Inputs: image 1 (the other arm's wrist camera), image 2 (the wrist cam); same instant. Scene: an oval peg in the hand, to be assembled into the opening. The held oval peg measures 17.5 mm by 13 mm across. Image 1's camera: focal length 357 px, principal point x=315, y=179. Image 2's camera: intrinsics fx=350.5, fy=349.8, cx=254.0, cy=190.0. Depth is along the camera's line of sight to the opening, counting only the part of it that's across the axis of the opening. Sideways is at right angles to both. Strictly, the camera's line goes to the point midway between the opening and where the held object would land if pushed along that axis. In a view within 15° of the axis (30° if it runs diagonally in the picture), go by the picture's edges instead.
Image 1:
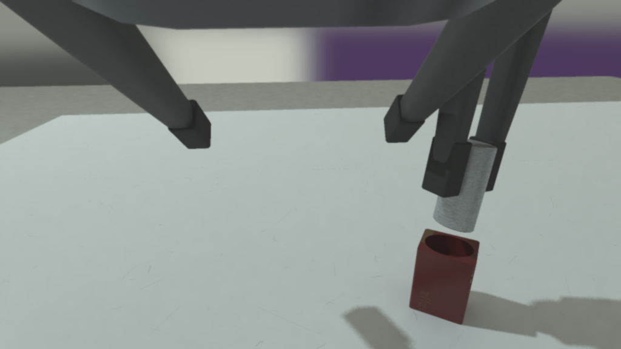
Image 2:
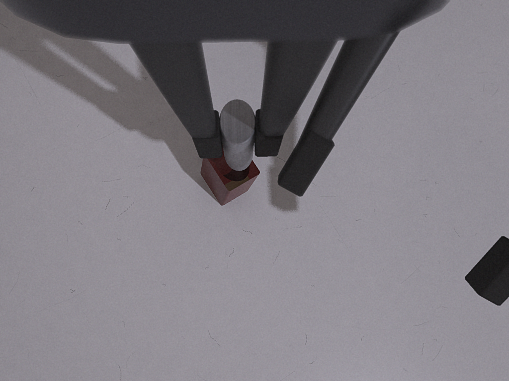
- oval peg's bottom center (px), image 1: x=452, y=223
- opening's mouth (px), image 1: x=448, y=245
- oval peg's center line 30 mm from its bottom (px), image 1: x=471, y=152
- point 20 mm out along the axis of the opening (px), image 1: x=456, y=203
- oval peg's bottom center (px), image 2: x=238, y=152
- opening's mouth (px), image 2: x=232, y=162
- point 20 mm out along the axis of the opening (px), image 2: x=238, y=146
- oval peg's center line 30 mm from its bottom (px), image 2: x=237, y=125
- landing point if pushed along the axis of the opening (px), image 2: x=234, y=161
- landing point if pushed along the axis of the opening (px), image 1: x=448, y=247
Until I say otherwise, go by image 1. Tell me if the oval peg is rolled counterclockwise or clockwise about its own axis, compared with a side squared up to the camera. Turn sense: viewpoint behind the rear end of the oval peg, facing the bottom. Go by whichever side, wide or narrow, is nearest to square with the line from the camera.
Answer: clockwise
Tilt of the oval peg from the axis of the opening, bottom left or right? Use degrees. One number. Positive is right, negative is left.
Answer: -4
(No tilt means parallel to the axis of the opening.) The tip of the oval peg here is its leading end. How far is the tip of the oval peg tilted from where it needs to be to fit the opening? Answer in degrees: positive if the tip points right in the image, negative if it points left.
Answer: -4°
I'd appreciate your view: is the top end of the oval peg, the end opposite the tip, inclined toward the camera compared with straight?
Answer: No
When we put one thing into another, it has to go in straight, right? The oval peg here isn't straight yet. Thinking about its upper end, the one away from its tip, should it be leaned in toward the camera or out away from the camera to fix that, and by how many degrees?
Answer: In toward the camera, 9 degrees.
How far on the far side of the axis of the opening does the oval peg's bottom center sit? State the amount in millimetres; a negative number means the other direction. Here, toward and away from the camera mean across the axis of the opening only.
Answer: -1.5
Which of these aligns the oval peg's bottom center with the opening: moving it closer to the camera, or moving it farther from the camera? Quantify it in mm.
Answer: farther, 1.5 mm
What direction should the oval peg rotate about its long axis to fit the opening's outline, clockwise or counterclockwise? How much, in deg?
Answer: counterclockwise, 31°
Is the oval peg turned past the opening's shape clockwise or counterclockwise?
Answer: clockwise
